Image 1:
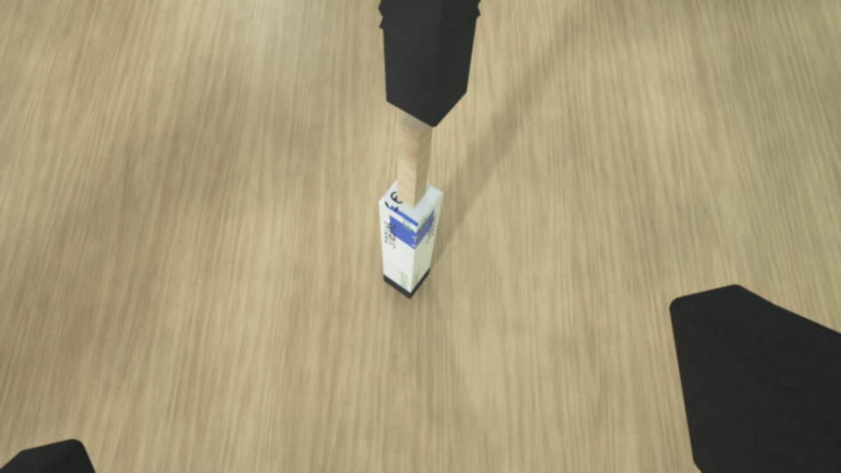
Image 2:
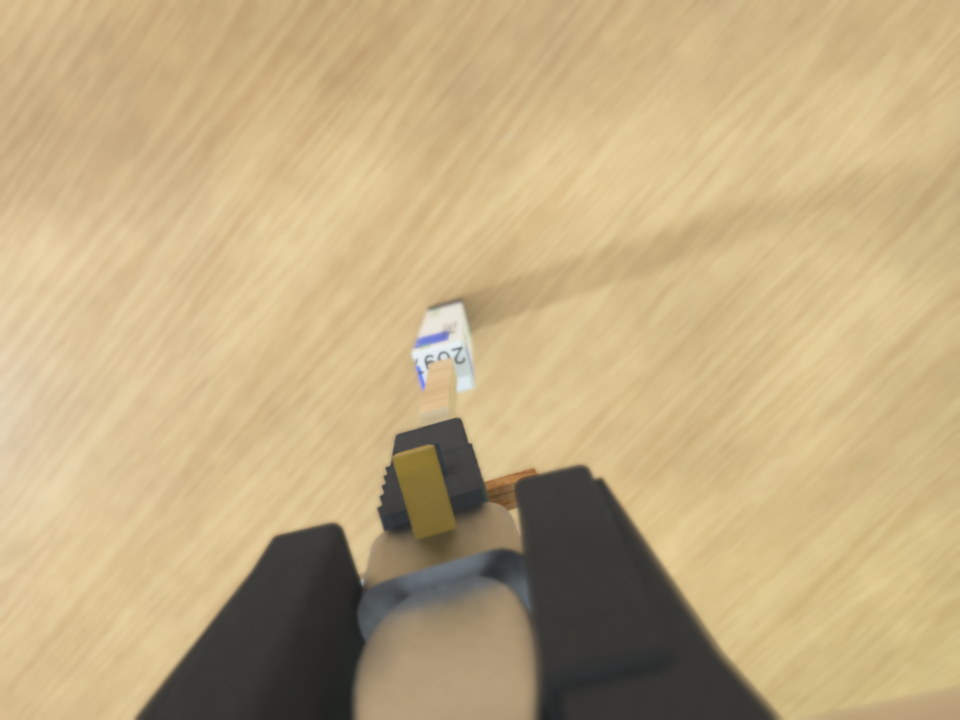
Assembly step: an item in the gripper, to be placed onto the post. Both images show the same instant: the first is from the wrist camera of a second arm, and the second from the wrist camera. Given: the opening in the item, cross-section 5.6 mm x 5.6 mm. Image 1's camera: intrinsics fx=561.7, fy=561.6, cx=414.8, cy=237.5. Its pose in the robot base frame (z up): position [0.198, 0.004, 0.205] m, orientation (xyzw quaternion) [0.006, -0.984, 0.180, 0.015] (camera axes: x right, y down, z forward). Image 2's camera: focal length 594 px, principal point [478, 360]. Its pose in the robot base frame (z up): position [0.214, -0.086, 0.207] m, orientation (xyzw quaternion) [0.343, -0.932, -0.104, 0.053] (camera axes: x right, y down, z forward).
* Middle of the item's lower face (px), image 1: [426, 96]
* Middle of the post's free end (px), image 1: [416, 117]
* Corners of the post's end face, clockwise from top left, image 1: [413, 101], [434, 115], [419, 133], [397, 119]
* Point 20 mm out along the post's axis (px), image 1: [420, 49]
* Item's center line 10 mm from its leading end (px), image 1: [428, 54]
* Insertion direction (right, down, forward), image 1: [-0.03, 0.35, 0.93]
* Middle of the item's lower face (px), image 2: [436, 457]
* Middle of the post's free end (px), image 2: [437, 424]
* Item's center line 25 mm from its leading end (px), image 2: [441, 519]
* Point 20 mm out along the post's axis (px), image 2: [431, 472]
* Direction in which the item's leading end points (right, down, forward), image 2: [-0.09, -0.13, 0.99]
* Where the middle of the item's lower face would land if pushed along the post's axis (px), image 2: [438, 436]
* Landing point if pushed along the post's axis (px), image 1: [424, 124]
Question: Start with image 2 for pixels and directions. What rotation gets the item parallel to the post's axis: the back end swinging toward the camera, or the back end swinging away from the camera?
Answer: Away
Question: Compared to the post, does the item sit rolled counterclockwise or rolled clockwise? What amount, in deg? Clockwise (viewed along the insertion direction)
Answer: 0°
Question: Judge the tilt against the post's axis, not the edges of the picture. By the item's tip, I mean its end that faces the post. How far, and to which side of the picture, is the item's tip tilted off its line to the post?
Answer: 3° to the left
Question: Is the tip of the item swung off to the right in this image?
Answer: No.
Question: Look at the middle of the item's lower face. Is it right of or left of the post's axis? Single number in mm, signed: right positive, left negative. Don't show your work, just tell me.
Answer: +0.5
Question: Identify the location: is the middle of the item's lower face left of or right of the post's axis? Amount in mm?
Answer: 0.5 mm right
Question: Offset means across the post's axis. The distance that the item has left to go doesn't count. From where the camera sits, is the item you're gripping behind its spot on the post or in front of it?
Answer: Behind
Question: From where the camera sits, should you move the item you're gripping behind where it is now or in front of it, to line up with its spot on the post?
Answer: In front
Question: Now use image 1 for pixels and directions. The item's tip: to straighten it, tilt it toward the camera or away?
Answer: Away, by 7°.
